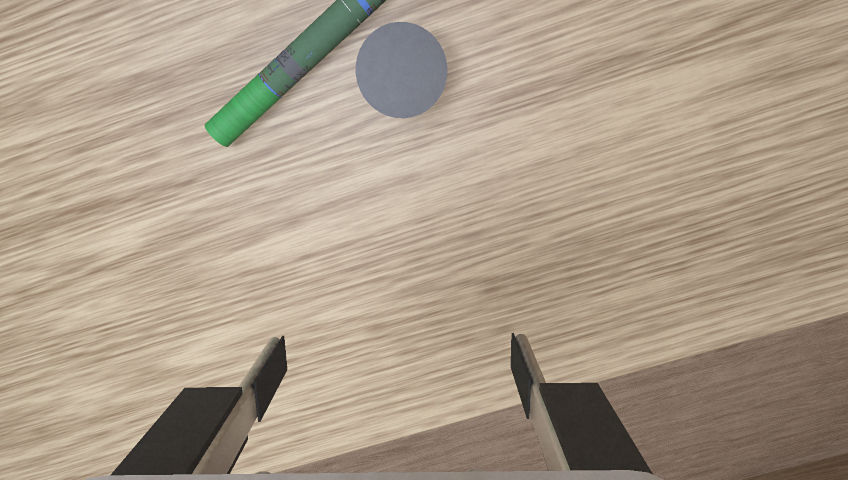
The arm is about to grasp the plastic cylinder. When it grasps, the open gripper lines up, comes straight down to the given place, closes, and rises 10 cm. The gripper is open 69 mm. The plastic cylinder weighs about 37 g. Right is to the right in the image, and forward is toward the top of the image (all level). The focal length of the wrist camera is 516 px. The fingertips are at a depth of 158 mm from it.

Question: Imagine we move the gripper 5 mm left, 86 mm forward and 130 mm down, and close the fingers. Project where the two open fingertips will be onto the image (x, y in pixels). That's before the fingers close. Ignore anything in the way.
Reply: (332, 78) and (468, 75)

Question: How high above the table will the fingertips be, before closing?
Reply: 17 mm

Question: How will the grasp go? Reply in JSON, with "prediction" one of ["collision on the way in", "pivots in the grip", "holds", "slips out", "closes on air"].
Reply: {"prediction": "holds"}

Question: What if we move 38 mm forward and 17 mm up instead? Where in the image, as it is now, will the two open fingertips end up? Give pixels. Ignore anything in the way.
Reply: (258, 248) and (527, 244)

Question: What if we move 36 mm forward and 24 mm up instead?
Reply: (249, 265) and (532, 261)

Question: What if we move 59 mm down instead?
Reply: (323, 286) and (488, 284)

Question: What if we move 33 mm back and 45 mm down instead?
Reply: (320, 373) and (489, 371)
